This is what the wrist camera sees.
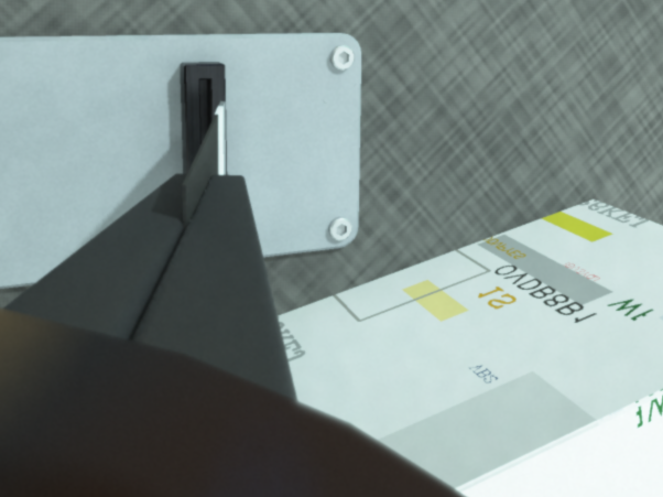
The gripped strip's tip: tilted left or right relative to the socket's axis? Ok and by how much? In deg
Right, 20°

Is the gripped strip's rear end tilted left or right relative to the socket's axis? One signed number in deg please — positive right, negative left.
-20

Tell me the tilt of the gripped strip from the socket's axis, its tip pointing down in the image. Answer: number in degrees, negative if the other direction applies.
-6

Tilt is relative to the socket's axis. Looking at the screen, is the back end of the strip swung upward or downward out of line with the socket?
downward

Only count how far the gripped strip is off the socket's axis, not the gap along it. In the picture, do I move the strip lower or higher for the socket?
Move it higher in the picture.

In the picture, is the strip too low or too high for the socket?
It's too low in the picture.

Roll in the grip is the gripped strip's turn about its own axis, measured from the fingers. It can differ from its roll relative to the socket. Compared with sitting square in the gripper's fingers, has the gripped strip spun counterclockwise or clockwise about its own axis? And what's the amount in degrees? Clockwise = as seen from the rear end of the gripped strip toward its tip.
0°

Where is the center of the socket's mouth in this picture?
x=206, y=149

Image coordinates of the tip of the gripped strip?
x=223, y=167

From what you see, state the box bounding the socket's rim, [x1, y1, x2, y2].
[200, 79, 213, 217]

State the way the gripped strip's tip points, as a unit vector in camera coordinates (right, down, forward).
[-0.03, -0.30, 0.95]

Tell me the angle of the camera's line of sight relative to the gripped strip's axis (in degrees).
21°

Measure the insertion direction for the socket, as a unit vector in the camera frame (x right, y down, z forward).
[-0.37, -0.19, 0.91]

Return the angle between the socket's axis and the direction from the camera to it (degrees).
17°

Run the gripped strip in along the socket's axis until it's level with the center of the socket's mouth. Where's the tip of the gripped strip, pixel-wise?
x=216, y=161

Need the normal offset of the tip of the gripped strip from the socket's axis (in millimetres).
3.4 mm
